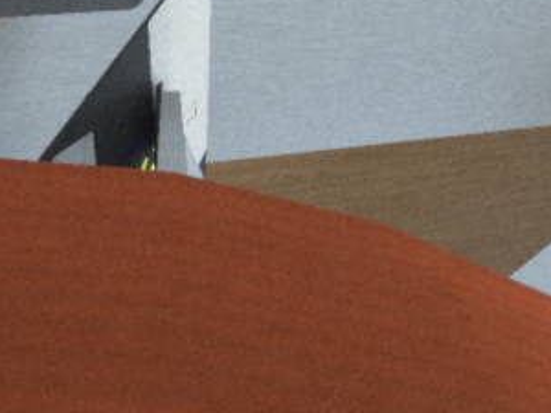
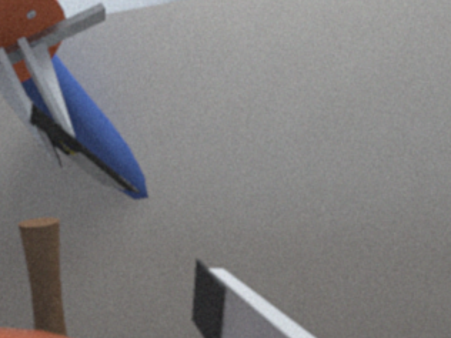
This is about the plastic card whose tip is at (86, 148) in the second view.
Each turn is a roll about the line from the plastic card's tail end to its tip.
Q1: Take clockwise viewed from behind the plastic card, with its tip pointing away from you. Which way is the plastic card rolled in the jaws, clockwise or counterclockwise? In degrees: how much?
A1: Clockwise, 25 degrees

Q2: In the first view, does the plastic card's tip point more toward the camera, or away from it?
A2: Away

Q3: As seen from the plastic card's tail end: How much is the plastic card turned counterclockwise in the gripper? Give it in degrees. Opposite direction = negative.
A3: -25

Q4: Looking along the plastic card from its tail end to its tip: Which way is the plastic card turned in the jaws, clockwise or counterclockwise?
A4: Clockwise
